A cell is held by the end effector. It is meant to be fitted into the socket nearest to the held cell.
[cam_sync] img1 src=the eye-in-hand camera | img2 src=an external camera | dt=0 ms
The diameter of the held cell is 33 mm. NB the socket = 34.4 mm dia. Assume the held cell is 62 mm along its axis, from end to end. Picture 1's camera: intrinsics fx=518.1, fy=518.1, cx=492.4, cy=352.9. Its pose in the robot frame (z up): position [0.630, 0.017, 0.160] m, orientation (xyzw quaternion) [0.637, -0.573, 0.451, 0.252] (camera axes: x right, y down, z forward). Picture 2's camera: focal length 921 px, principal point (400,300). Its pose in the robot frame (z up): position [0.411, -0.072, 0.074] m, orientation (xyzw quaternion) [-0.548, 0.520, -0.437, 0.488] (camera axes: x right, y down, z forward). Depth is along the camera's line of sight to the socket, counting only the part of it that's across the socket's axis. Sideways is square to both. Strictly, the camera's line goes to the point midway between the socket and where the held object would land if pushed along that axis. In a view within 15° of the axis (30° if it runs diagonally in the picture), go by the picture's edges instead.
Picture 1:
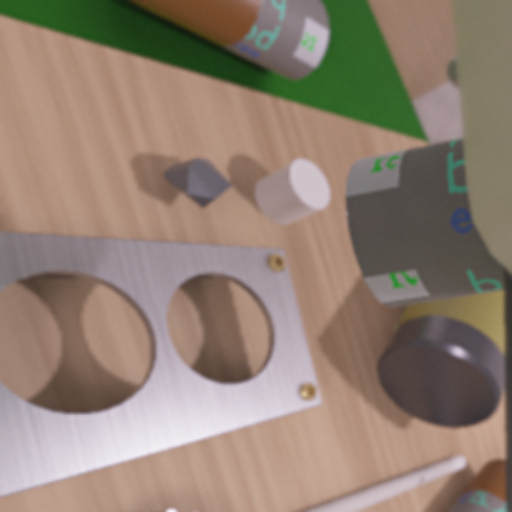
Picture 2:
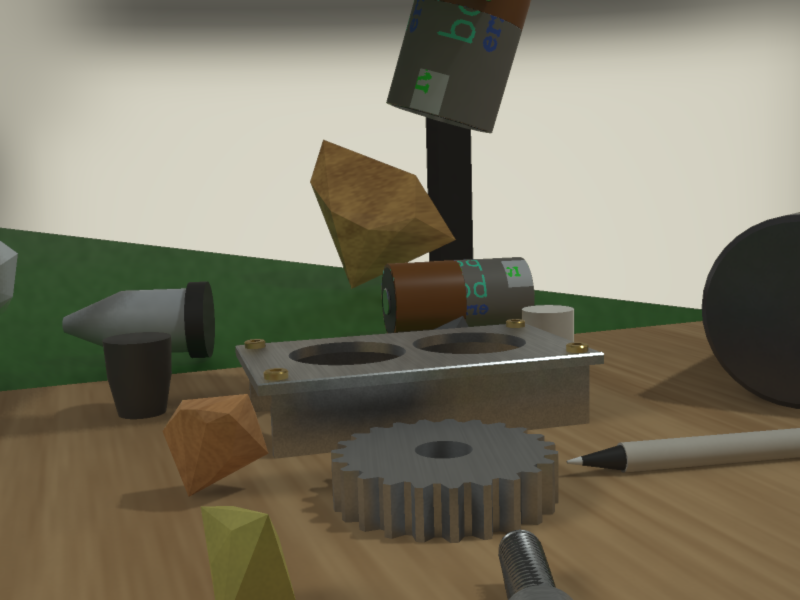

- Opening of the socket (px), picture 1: (226,328)
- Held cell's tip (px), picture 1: (379,235)
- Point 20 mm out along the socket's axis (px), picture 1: (270,312)
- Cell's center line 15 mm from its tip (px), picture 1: (442,224)
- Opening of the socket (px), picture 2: (469,342)
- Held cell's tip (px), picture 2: (438,119)
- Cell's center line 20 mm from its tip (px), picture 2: (457,52)
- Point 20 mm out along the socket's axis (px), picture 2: (467,277)
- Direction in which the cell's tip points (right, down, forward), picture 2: [-0.27, 0.95, 0.16]
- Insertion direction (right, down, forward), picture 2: [0.03, 0.99, 0.14]
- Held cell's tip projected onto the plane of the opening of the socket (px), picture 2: (443,340)
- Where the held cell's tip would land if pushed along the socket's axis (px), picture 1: (202,305)

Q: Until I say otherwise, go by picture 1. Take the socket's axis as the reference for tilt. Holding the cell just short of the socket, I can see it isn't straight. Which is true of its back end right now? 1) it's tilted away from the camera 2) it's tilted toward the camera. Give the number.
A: 1

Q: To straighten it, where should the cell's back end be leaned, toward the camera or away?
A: It should be leaned toward the camera.

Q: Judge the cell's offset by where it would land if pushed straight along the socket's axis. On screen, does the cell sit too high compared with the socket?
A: Yes

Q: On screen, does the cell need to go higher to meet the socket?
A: No

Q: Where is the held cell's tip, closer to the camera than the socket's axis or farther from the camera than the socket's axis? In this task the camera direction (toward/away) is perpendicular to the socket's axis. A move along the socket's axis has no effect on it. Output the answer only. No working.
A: Closer

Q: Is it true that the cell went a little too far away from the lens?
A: No
